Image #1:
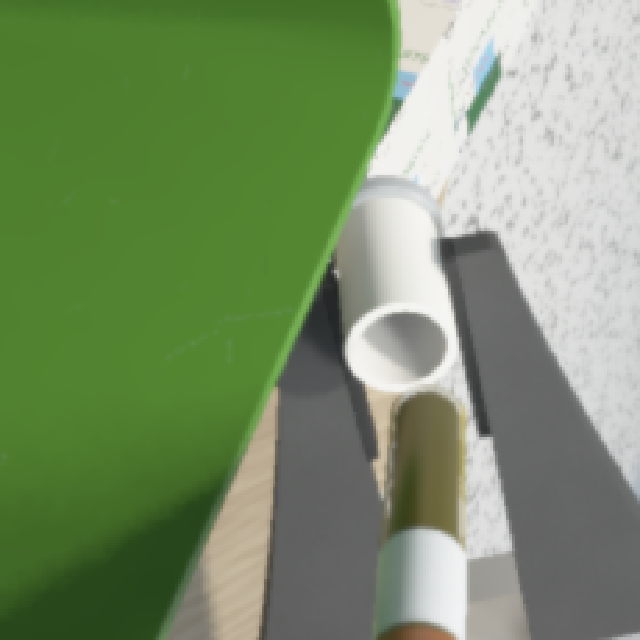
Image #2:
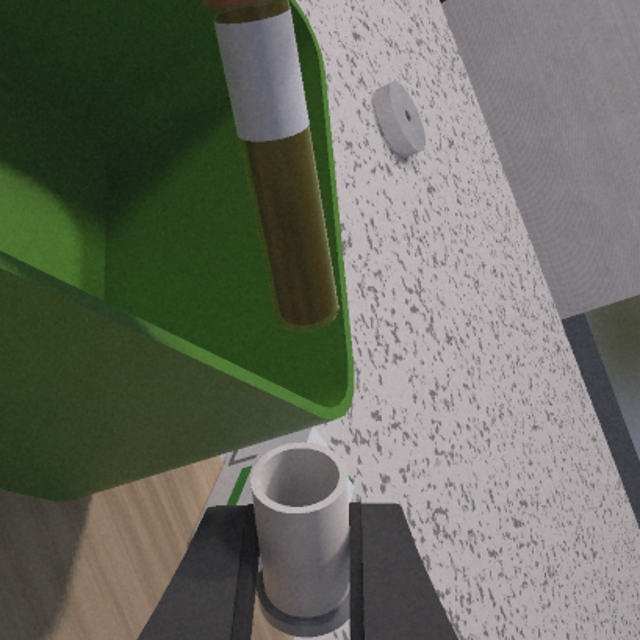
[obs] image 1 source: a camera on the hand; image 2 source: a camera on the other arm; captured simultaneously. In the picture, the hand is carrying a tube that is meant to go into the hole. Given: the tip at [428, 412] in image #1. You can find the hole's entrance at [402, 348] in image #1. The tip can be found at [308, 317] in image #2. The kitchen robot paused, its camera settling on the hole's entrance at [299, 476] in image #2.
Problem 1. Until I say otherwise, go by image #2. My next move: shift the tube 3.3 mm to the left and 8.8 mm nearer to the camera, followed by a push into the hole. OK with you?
Not yet. Swing the tube's tail end 6° to the right and 7° nearer to the camera, pivoting on its tip. Then make that move, and push it straight in.
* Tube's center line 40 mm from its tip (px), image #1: [419, 624]
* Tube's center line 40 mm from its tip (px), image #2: [259, 51]
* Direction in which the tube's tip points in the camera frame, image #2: [0.13, 0.83, 0.55]
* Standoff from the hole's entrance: 25.9 mm
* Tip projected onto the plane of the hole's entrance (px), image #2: [316, 437]
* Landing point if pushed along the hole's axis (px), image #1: [408, 294]

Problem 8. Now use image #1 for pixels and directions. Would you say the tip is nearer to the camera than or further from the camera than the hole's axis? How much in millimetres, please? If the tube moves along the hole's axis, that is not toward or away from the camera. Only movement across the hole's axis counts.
Nearer, 9.2 mm

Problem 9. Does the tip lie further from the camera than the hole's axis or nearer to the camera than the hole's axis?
Nearer
